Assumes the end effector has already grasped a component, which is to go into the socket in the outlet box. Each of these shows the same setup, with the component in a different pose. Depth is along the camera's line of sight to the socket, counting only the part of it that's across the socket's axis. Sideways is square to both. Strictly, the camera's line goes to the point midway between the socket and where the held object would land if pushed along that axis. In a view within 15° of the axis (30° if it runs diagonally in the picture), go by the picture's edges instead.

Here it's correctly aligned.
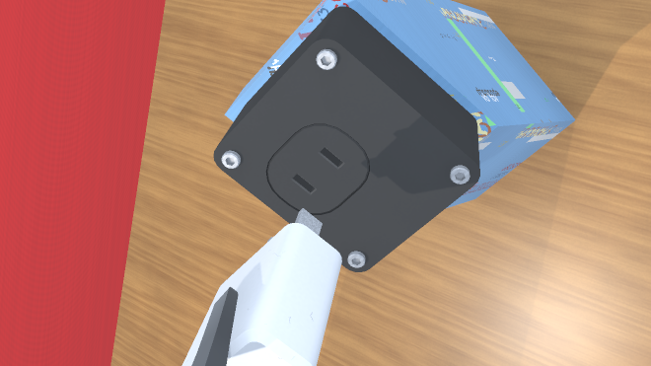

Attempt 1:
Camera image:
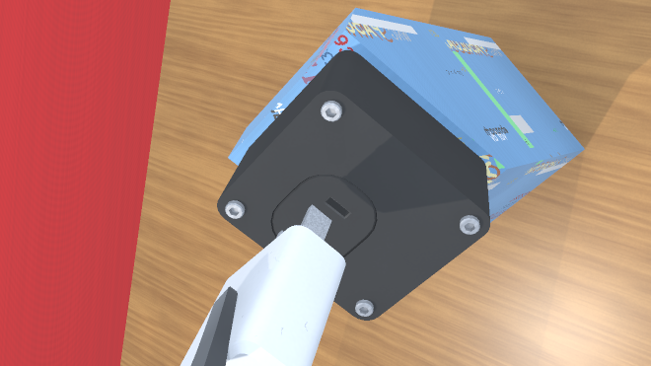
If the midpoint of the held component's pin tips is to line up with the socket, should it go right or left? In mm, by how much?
4 mm right
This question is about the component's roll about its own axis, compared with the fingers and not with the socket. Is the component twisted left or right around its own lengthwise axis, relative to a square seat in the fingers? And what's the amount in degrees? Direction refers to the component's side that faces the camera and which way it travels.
0°
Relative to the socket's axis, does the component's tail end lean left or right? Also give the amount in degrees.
4° left
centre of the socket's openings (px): [323, 220]
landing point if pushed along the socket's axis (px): [319, 183]
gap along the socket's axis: 19 mm

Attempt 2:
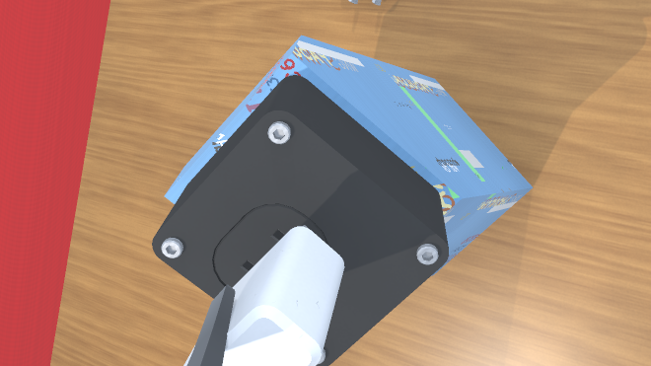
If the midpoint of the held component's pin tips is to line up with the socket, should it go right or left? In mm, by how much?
6 mm left
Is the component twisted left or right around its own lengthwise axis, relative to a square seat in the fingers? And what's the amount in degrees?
0°
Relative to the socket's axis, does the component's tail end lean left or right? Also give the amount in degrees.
5° left
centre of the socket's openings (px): [270, 256]
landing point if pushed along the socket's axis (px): [297, 244]
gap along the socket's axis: 3 mm

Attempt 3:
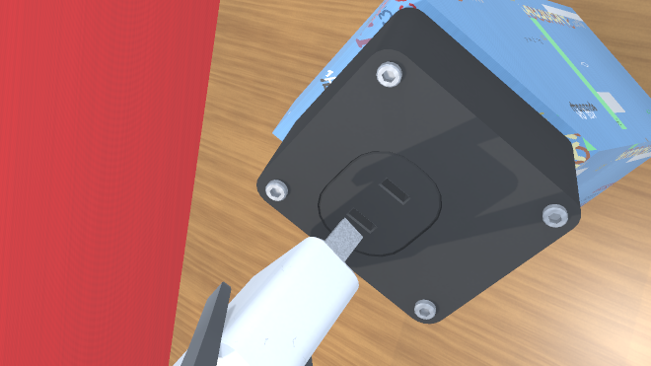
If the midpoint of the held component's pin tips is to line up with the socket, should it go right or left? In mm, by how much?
6 mm right
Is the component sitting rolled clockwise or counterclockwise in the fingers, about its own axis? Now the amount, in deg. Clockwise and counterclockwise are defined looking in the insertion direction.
2° counterclockwise
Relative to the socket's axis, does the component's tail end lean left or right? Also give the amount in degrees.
13° left
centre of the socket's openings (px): [378, 206]
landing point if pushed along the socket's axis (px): [342, 228]
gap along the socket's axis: 4 mm

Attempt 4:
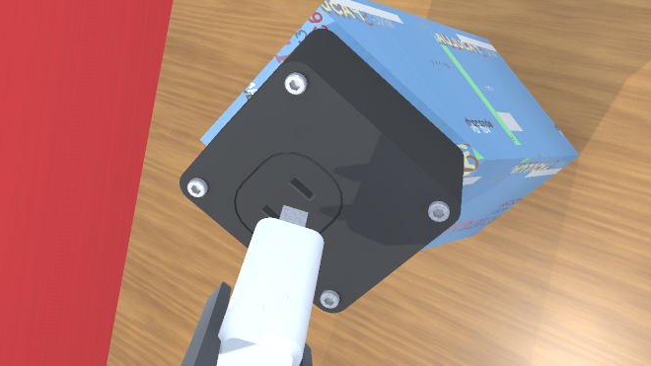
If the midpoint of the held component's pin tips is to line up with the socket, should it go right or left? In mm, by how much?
3 mm left
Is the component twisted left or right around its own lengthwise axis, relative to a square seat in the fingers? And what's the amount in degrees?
23° left
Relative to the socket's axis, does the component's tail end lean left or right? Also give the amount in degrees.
7° right
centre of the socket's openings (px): [287, 202]
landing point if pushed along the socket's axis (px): [302, 201]
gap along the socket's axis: 13 mm

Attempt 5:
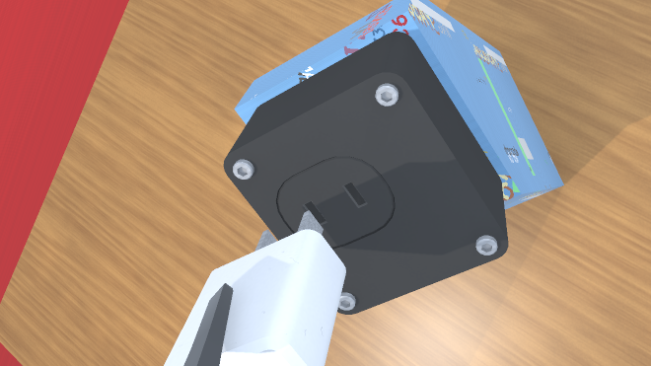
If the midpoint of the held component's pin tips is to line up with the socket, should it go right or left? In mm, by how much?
8 mm right
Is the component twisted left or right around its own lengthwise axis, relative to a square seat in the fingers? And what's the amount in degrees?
16° right
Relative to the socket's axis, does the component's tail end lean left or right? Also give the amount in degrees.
0°
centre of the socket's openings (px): [334, 204]
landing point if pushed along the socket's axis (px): [302, 205]
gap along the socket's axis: 11 mm

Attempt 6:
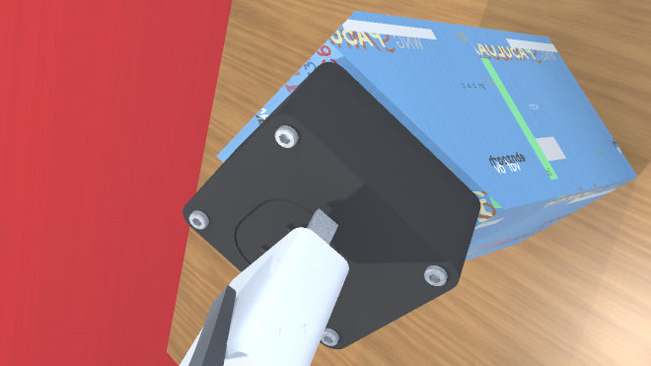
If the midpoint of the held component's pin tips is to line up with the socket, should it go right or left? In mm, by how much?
4 mm left
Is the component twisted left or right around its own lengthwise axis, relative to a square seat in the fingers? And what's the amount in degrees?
0°
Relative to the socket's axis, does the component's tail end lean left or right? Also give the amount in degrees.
3° right
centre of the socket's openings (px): [284, 245]
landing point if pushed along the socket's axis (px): [315, 223]
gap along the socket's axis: 3 mm
